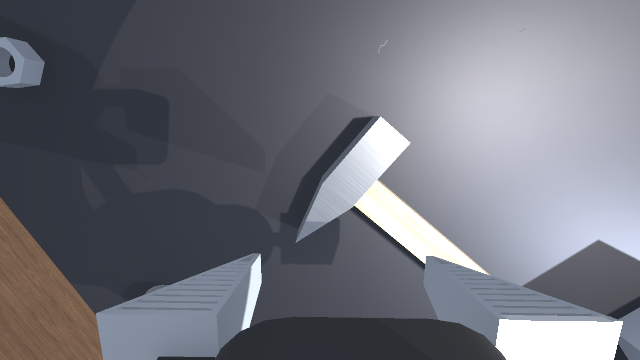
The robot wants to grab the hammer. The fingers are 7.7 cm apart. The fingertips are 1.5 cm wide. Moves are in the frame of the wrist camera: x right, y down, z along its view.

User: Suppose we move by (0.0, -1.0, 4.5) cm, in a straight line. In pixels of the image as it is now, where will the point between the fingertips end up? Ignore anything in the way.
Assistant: (338, 232)

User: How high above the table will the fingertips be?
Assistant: 2.3 cm

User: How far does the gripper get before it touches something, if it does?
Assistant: All the way

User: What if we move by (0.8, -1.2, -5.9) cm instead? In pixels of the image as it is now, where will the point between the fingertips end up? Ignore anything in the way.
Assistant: (385, 288)

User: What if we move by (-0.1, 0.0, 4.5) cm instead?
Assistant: (335, 248)

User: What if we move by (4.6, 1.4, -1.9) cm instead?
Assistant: (458, 316)

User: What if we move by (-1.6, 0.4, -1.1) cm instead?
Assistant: (307, 286)

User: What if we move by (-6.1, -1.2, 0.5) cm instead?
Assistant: (216, 241)

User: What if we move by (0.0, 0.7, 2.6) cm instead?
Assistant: (339, 268)

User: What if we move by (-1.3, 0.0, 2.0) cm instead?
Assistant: (314, 258)
